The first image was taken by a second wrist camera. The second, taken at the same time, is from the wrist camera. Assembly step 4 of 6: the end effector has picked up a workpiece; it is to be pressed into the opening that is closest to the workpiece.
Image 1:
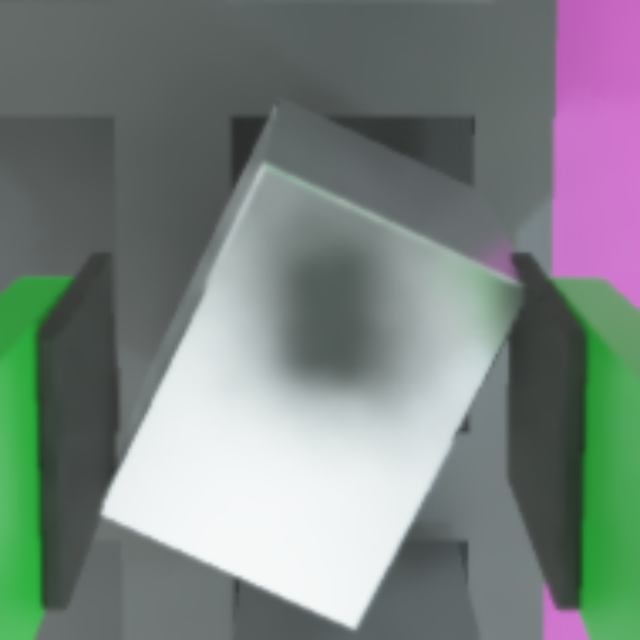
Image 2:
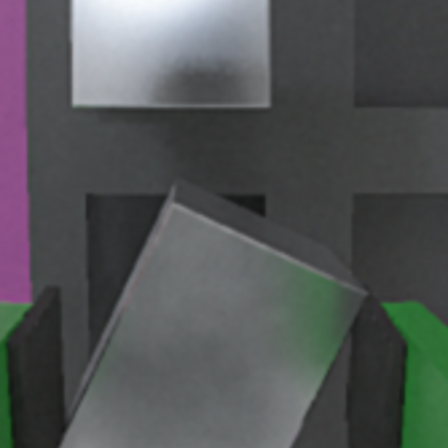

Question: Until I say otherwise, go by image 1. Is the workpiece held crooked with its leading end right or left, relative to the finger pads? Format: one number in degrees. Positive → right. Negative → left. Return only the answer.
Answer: 1

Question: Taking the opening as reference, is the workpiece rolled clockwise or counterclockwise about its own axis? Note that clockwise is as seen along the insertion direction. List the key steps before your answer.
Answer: Across its leading end, its midline runs from (213, 233) to (415, 326)
Matched to the opening, that would run from (203, 279) to (426, 280)
So it's rolled about 25° clockwise
Answer: Clockwise

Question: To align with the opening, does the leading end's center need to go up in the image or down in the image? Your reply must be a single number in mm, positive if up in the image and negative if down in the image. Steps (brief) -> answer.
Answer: Leading end at (315, 279), opening at (352, 276)
Gap along the axis ≈ 1.2 mm
Pushed straight in, it lands at (314, 277)
Its miss has a component of 0.4 px down in the image
Scale that way ≈ 9.01 px/mm
Offset = 0.4 / 9.01 = 0.0 mm
Answer: 0.0

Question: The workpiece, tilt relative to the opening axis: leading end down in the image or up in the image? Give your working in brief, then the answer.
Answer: Leading end at (315, 279)
30 mm back along its center line: (311, 387)
If it were straight, that would be at (316, 373)
The difference has a component of 14.2 px down in the image
At about 11.5 px/mm, that's 14.2 / 11.5 = 1.2 mm
Its back end leans asin(1.2 / 30) = 2° that way, so its leading end points up in the image
Answer: Up

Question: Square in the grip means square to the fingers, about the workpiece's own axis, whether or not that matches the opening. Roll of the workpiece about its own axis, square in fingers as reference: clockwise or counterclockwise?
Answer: Clockwise

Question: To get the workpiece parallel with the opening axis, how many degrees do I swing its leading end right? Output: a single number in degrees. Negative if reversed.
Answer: -1

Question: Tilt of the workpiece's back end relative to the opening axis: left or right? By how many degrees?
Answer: Left, 1 degree

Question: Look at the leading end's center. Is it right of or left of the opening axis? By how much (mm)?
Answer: Left, 4.0 mm
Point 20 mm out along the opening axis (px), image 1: (358, 332)
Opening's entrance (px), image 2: (176, 311)
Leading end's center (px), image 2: (204, 313)
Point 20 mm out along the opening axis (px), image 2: (171, 353)
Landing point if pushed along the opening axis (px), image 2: (204, 311)

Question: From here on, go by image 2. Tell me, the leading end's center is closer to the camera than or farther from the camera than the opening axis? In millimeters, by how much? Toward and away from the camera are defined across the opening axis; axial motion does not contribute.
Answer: Closer, 0.3 mm

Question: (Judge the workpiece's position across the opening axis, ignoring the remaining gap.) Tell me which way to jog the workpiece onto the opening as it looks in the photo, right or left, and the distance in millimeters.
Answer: Left, 4.0 millimeters
